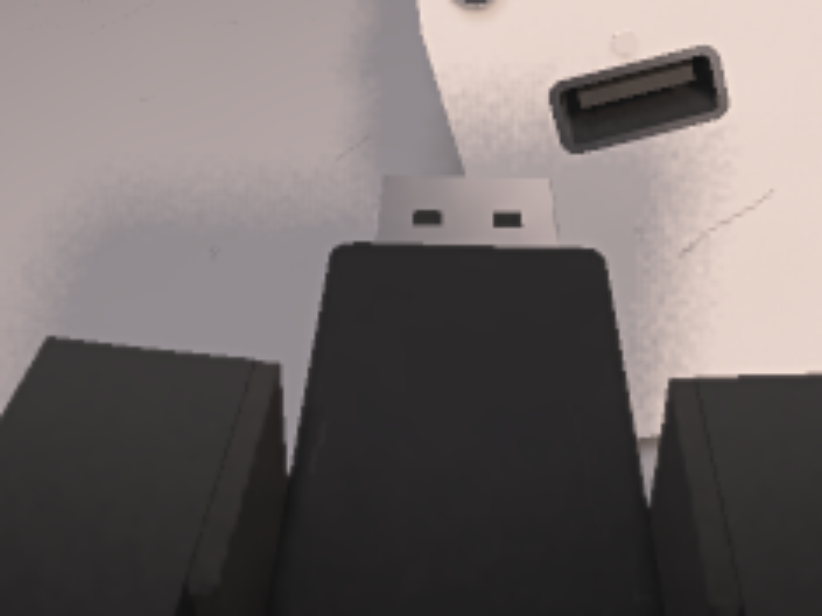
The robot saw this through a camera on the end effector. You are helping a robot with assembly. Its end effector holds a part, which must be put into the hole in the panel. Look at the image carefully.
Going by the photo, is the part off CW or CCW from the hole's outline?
It's off 17° CW.
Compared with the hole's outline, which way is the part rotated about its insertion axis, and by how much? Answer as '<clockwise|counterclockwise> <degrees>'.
clockwise 17
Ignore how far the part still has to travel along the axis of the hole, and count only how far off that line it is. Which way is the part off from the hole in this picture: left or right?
left
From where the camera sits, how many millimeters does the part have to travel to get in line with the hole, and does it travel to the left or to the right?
14 mm, to the right
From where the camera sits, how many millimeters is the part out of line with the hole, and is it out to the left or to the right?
14 mm, to the left
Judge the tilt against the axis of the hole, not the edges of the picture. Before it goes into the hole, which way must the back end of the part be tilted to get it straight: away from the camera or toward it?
The back end must be tilted 3° toward the camera.
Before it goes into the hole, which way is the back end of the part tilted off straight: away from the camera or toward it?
The back end is tilted 3° away from the camera.
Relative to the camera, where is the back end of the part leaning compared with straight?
Away from the camera
